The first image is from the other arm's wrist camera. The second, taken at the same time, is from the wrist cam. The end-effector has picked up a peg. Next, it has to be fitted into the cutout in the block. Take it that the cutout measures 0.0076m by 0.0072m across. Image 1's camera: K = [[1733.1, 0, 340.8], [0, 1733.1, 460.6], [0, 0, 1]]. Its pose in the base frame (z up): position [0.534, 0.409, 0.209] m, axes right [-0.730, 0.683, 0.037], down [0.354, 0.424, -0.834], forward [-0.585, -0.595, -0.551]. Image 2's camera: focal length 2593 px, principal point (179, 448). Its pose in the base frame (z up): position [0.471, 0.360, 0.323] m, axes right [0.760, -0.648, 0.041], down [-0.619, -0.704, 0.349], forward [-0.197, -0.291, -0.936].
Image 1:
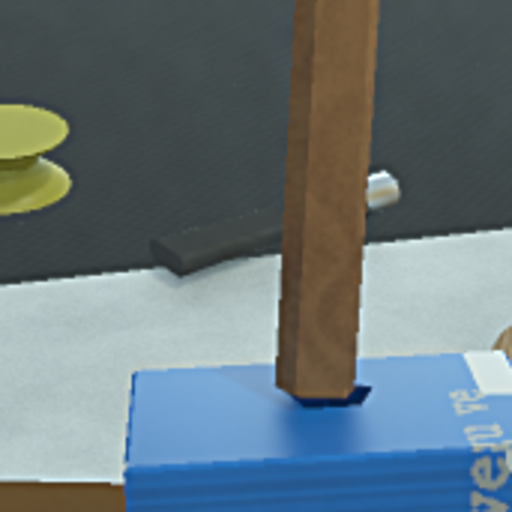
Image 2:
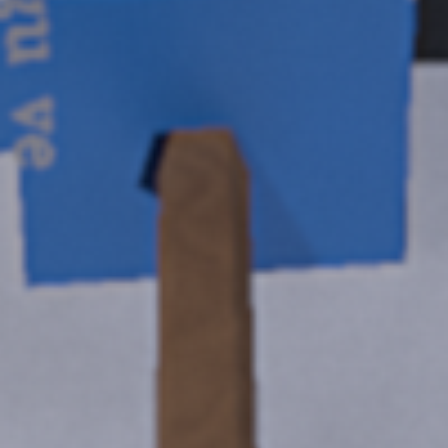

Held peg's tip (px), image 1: (316, 391)
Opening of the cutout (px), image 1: (330, 394)
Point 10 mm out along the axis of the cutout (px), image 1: (326, 281)
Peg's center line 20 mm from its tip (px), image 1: (330, 151)
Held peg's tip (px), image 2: (203, 160)
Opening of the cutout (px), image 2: (186, 168)
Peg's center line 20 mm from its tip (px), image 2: (204, 324)
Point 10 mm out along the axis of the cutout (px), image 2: (199, 229)
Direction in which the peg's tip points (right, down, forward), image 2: [0.00, -0.65, 0.76]
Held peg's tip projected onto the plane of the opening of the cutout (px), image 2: (202, 156)
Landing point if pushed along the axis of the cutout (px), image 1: (316, 399)
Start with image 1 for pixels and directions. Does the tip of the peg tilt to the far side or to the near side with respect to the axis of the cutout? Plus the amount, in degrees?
8.7° to the near side
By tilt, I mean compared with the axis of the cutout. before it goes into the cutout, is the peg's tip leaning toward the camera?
yes
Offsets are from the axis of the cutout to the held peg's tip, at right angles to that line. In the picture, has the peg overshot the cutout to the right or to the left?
It has overshot to the left.
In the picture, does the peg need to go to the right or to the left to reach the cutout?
It needs to go to the right.
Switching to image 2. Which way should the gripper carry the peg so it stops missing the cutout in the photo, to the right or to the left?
It should carry it to the left.
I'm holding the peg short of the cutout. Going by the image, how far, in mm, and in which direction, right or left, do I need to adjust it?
1.4 mm, left
